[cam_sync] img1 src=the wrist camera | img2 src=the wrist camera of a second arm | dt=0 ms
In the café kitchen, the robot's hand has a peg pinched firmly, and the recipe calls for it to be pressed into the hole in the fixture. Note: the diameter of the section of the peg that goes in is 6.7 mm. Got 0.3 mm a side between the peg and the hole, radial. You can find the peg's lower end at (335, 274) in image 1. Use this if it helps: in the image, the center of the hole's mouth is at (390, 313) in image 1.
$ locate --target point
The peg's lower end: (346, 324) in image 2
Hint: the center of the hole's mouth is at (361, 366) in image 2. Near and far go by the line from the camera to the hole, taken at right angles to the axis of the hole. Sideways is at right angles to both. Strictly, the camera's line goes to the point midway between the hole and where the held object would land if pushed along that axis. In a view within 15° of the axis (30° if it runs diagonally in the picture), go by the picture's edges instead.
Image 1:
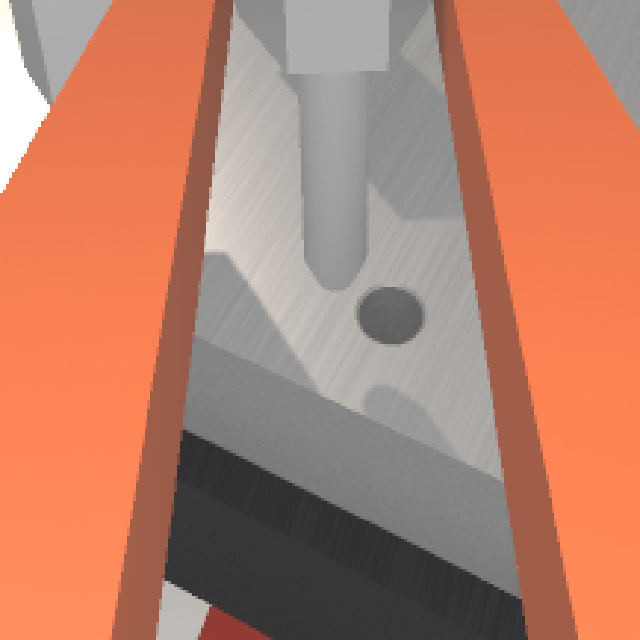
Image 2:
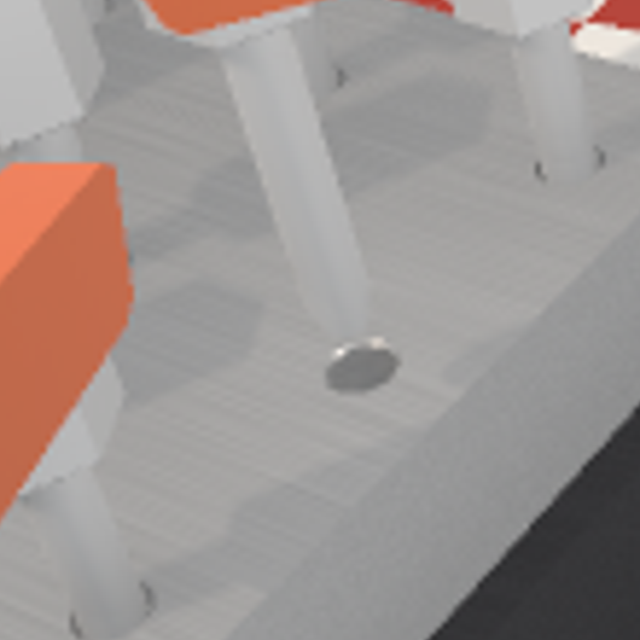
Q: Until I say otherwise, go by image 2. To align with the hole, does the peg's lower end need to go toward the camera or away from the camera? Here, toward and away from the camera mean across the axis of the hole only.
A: away

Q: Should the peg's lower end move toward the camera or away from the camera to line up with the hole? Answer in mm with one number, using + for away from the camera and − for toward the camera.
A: 6.9

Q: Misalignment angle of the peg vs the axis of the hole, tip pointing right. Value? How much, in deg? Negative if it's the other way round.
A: 0
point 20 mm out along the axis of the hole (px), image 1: (395, 205)
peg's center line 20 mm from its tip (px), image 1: (334, 155)
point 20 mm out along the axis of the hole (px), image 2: (313, 220)
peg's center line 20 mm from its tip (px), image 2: (295, 168)
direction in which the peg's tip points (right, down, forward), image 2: [0.11, 0.78, 0.62]
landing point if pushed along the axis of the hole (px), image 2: (373, 408)
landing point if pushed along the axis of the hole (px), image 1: (335, 334)

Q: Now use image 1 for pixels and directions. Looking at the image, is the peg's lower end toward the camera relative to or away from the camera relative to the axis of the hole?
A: toward

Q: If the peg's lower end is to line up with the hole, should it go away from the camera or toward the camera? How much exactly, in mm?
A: away, 3.0 mm
